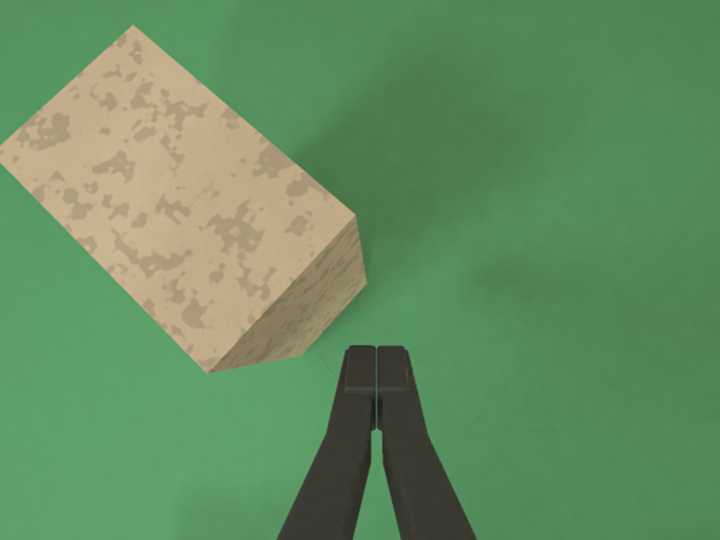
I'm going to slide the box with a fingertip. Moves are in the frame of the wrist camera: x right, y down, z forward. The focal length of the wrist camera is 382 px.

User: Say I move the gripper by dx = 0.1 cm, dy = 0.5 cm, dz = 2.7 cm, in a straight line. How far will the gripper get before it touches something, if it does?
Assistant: All the way

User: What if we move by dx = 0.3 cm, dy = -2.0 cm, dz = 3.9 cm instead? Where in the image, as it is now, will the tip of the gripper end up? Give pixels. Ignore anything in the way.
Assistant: (381, 283)

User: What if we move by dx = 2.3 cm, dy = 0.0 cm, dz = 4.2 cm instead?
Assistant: (433, 336)

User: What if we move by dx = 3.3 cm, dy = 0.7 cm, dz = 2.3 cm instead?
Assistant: (478, 369)

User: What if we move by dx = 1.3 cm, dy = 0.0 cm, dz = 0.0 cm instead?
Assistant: (425, 364)

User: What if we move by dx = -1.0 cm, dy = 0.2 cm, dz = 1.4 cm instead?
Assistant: (341, 360)

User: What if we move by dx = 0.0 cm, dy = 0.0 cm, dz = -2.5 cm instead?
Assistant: (382, 396)
